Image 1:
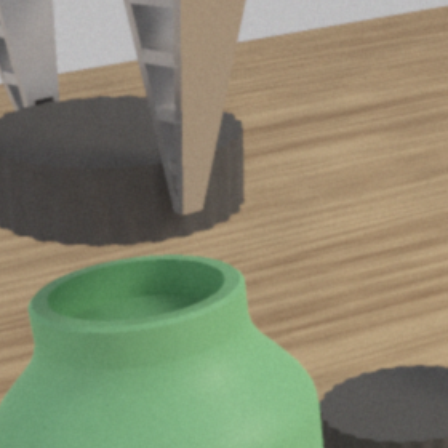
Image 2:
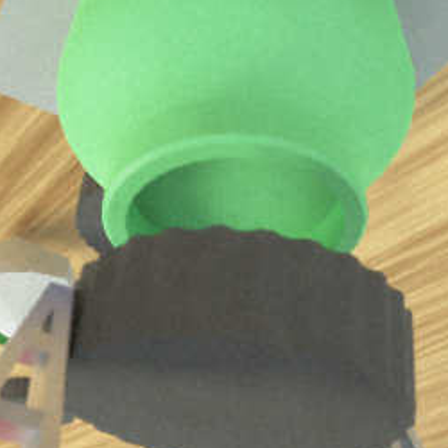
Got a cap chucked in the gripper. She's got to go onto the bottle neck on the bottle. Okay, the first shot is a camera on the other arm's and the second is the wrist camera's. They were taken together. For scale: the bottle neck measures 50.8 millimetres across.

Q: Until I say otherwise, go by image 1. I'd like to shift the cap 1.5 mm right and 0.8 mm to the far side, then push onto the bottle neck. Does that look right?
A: No. Swing the cap's back end 4.8 degrees left and 3.8 degrees to the far side, pivoting on its leading end. Then make that move, and push it straight on.
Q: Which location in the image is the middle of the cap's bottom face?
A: (116, 201)
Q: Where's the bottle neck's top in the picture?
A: (136, 288)
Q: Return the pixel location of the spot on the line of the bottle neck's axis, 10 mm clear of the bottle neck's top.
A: (129, 247)
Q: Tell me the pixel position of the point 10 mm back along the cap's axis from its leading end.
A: (113, 157)
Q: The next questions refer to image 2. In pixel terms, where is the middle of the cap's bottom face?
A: (240, 328)
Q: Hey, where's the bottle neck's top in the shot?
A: (235, 231)
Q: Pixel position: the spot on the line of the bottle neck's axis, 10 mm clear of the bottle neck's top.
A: (235, 276)
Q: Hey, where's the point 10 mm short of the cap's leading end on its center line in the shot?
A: (234, 382)
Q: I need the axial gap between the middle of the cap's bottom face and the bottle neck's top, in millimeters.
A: 21.1
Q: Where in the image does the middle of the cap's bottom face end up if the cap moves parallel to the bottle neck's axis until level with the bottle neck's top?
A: (240, 226)
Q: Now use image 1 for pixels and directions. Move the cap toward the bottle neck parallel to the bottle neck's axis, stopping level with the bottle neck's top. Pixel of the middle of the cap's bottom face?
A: (129, 290)
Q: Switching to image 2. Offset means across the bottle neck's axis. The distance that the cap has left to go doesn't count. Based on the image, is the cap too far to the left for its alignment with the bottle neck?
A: No
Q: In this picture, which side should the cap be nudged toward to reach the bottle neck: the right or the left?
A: It should be nudged toward the left.
